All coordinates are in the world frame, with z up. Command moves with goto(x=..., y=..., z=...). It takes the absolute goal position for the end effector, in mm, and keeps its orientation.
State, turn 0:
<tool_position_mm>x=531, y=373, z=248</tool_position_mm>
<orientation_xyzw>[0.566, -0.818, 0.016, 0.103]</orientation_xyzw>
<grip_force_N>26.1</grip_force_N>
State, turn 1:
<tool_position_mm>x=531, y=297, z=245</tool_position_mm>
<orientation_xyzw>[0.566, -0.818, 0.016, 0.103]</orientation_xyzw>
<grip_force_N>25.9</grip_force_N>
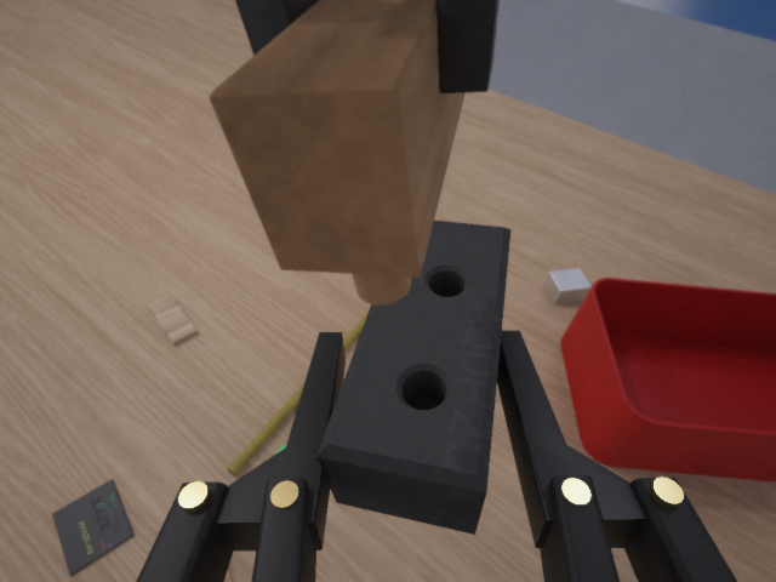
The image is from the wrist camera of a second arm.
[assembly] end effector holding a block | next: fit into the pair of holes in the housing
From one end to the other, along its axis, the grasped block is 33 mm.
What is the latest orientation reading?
[0.566, -0.818, 0.016, 0.103]

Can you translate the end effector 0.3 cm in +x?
goto(x=534, y=297, z=245)

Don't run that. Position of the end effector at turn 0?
x=531, y=373, z=248

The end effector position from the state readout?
x=531, y=297, z=245
